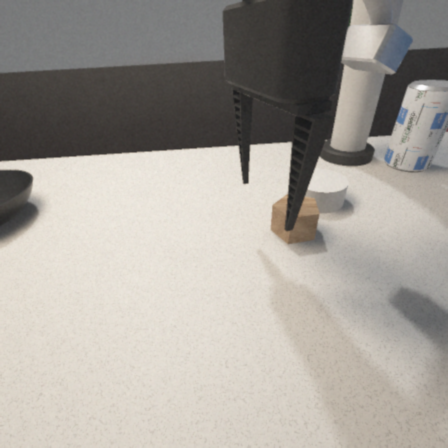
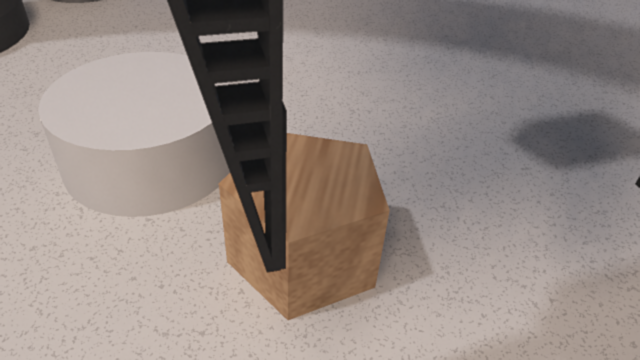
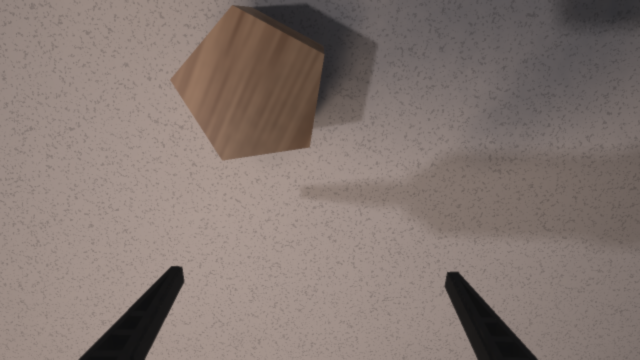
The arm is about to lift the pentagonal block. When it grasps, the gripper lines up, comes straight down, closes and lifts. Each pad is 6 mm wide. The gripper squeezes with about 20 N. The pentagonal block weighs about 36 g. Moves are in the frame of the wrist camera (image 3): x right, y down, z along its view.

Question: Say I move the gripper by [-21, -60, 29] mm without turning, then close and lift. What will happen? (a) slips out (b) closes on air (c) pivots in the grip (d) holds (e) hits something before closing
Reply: d
